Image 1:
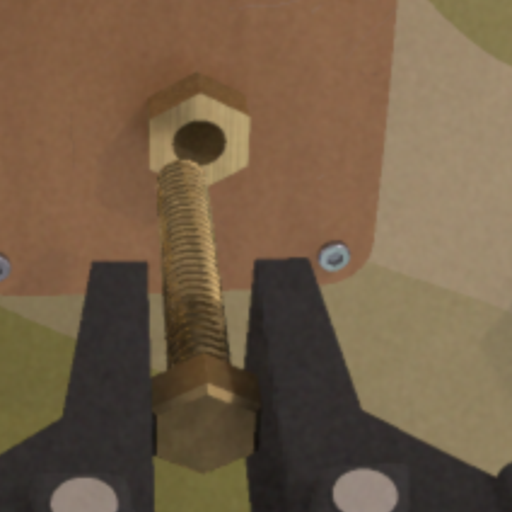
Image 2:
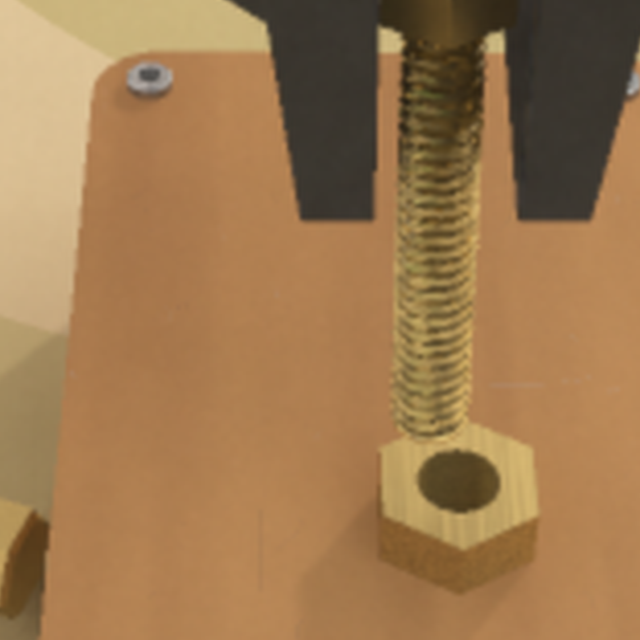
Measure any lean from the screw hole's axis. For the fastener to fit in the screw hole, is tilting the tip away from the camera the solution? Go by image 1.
No
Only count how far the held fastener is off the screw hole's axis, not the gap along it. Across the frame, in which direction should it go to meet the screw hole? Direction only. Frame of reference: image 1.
right
